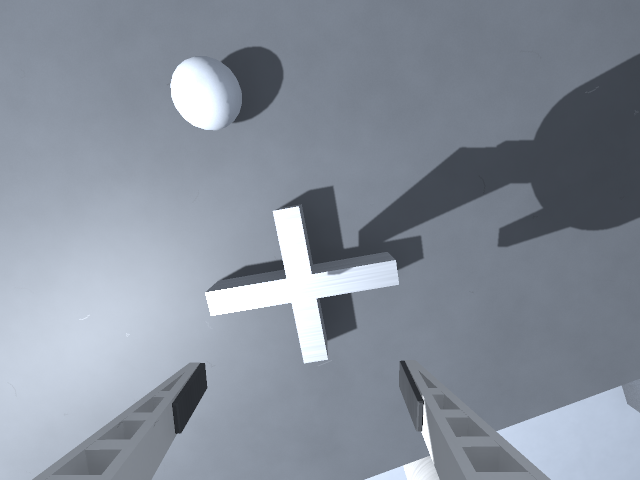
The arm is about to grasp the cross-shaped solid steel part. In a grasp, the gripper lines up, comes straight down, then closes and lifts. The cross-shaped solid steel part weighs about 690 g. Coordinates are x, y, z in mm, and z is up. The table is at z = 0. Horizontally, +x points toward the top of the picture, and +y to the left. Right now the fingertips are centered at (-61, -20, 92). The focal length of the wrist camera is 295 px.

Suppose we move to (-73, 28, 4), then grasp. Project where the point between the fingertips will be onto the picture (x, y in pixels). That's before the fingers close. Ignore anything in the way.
(245, 315)

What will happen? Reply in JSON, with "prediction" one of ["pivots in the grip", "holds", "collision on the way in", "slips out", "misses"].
{"prediction": "collision on the way in"}

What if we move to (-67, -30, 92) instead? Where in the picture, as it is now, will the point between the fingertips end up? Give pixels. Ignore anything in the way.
(325, 386)

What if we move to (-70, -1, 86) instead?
(262, 383)
